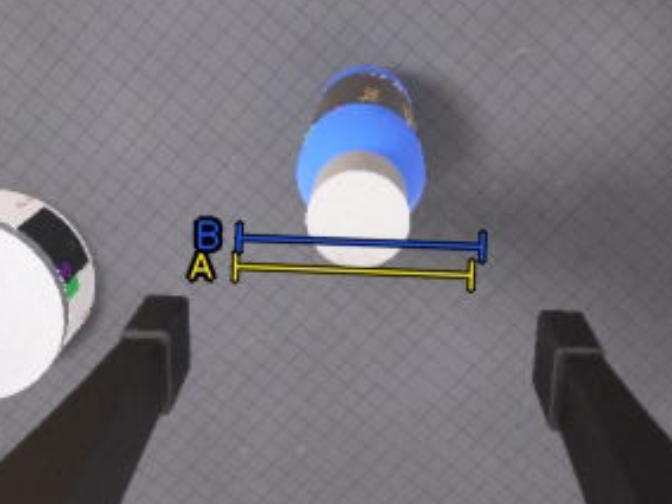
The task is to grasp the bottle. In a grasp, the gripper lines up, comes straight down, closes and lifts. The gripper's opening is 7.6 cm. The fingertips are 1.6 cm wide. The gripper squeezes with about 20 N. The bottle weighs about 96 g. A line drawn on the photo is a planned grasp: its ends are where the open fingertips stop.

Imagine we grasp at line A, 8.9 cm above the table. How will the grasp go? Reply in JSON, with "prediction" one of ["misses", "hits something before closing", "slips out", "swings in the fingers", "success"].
{"prediction": "misses"}
